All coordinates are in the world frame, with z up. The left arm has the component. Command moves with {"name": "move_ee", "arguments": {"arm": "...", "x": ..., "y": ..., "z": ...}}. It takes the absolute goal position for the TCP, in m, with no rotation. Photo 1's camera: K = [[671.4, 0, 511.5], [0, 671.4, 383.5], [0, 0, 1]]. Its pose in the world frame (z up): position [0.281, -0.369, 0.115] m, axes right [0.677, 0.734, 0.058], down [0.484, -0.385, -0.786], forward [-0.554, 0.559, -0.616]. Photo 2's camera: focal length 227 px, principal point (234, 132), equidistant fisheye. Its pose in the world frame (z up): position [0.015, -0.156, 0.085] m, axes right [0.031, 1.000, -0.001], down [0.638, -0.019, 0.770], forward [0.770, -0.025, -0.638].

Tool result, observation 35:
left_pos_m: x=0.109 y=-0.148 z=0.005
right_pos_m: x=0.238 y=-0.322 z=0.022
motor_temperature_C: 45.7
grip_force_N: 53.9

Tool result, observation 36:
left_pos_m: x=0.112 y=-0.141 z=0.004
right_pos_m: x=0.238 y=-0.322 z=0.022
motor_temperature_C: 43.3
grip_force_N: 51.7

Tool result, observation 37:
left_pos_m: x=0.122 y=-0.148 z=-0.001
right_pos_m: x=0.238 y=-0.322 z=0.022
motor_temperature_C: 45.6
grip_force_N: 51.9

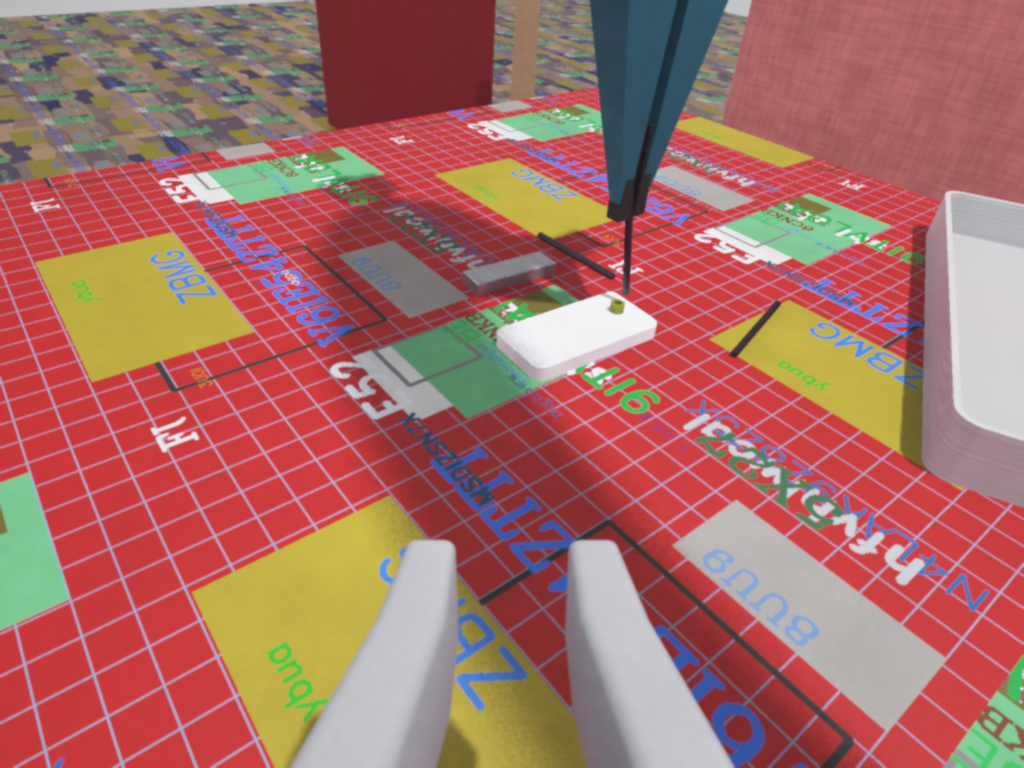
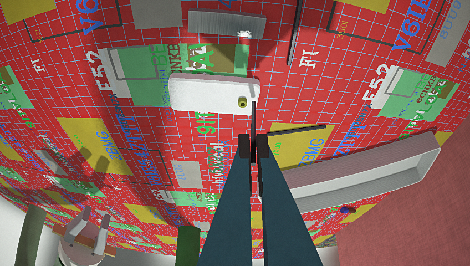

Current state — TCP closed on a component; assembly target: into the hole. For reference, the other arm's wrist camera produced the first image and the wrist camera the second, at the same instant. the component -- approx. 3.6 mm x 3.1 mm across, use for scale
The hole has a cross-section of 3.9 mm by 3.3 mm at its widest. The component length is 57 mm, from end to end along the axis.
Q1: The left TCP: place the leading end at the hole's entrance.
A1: {"name": "move_ee", "arguments": {"arm": "left", "x": 0.124, "y": -0.156, "z": -0.001}}
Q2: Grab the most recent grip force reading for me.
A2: 51.9 N
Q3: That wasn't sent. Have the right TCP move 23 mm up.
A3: {"name": "move_ee", "arguments": {"arm": "right", "x": 0.238, "y": -0.322, "z": 0.045}}
